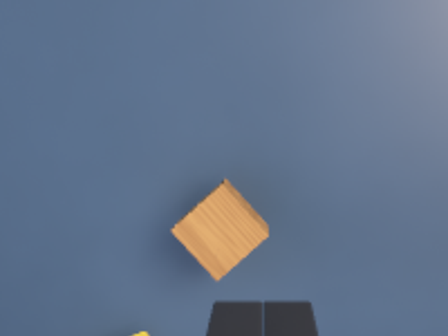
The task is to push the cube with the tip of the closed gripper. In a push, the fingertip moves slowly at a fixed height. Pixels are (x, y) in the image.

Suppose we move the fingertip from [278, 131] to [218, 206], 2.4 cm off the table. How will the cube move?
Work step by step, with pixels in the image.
In the image, it goes mostly down.
The center of mass is at [221, 227]. Projected to the push's height, it's at [220, 231].
The push's line passes left of the center of mass.
Pushing down, left of the center of mass, turns it counterclockwise.
Answer: It slides, and turns counterclockwise by about 40° (seen from above).
